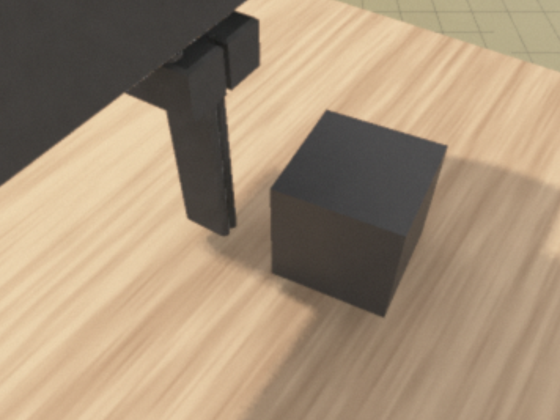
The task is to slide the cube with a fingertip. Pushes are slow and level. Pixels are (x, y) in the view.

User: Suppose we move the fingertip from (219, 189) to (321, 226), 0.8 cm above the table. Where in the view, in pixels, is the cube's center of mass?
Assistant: (355, 213)

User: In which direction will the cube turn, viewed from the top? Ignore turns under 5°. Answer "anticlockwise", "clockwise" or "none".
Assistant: none
